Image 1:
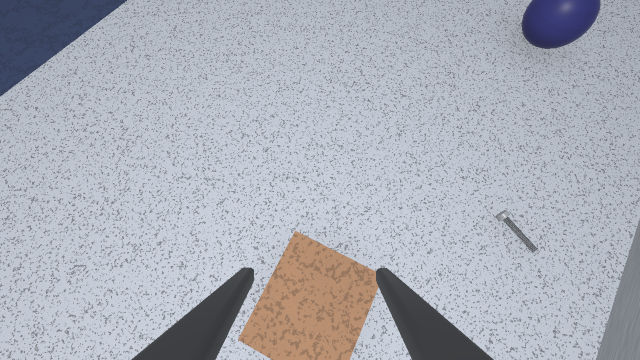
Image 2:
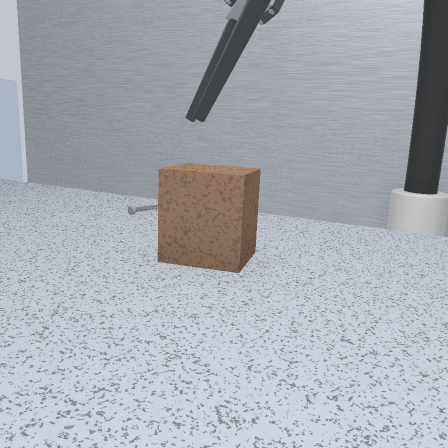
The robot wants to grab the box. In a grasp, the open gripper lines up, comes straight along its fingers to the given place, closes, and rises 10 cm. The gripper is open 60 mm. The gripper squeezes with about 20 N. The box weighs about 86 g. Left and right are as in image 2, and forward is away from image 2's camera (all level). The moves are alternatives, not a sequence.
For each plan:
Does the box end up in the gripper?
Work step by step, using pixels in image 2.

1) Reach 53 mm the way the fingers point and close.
Open fingertips: (163, 174) and (166, 183)
Their height above the table: 69 mm
Way in: clear.
The fingers overlap it by 12 mm from their tips.
They meet a corner or a slope.
That's too steep for friction to hold.
Answer: No.

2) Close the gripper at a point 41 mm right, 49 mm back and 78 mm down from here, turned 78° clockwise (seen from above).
Open fingertips: (203, 230) and (276, 226)
Their height above the table: 39 mm
Way in: clear.
Between the pads: nothing. They close 7 mm to the side of it.
Answer: No.
